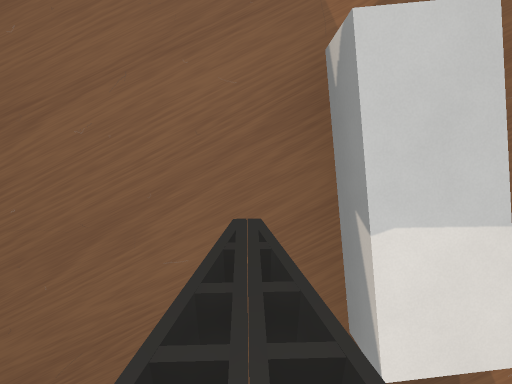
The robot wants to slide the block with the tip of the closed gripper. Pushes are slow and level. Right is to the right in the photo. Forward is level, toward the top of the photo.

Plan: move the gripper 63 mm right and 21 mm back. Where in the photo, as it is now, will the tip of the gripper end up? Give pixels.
(424, 295)

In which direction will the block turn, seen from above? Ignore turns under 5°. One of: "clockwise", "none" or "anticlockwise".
anticlockwise
